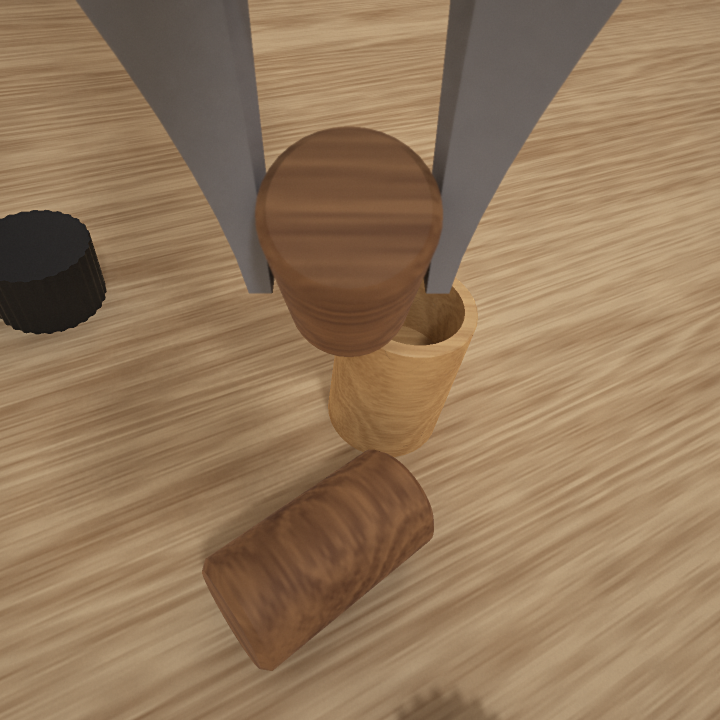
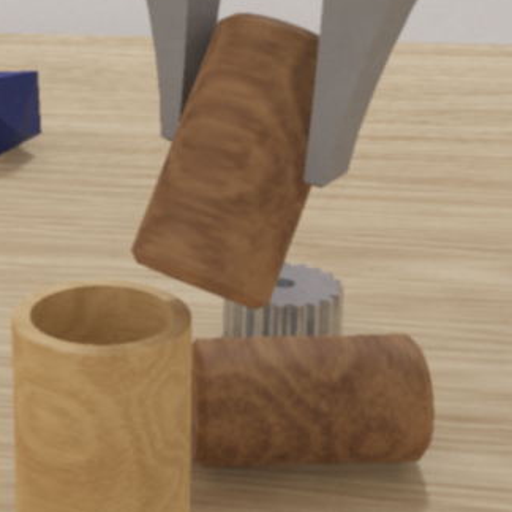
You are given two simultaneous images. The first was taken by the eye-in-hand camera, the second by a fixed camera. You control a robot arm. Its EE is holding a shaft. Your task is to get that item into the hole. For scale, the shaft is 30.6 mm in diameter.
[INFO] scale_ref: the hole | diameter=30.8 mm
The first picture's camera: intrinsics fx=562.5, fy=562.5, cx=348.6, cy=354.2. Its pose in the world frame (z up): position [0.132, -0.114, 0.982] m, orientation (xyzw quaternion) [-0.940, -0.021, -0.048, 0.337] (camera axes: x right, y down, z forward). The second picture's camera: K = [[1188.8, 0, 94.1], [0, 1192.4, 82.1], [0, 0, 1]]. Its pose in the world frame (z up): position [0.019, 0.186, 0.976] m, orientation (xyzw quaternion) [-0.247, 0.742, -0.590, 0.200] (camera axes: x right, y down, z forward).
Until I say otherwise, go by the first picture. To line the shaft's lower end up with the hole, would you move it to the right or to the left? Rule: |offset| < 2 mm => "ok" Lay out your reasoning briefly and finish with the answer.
Leading end at (349, 299), hole at (410, 303)
Gap along the axis ≈ 7.8 mm
Pushed straight in, it lands at (346, 320)
Its miss has a component of 60.0 px to the left
Scale that way ≈ 3.65 px/mm
Offset = 60.0 / 3.65 = 16.4 mm
Final answer: right
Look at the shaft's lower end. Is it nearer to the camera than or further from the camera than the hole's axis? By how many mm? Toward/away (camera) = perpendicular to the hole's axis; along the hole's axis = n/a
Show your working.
The first picture: leading end at (349, 299), hole at (410, 303)
The second picture: leading end at (195, 286), hole at (101, 313)
Let g be the gap along the axis, d the offset away from the first picture's camera, and s the offset to the right in the first picture
s ≈ -16.4 mm
In the first picture it looks -3.1 mm out along the axis: 0.72 g + 0.69 d + 0.05 s = -3.1
In the second picture it looks 5.5 mm out along the axis: 0.91 g - 0.28 d + 0.3 s = 5.5
Solving: g = 7.9 mm, d = -11.5 mm
Final answer: 11.5 mm nearer
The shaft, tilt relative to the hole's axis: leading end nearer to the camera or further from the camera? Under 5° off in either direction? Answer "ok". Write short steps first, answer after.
If it were straight, the shaft would be seen about 45° from end-on
It's seen about 15° from end-on
Its top leans 45 - 15 = 30° nearer to the camera, so its leading end points further from the camera
Final answer: further
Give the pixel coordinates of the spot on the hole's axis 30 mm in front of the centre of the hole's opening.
(434, 215)
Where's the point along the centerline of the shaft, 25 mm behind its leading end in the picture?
(349, 269)
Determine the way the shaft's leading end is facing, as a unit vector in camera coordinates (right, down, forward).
[0.00, 0.16, 0.99]
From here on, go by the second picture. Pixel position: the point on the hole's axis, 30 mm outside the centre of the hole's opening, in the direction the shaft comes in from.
(101, 178)
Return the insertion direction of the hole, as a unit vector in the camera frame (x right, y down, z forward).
[0.01, 0.97, 0.22]
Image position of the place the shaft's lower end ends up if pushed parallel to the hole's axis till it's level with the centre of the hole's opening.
(195, 321)
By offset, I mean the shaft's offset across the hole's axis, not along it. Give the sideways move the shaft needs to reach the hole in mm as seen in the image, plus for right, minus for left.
-19.7 mm
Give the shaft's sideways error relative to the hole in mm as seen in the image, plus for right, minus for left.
+19.7 mm
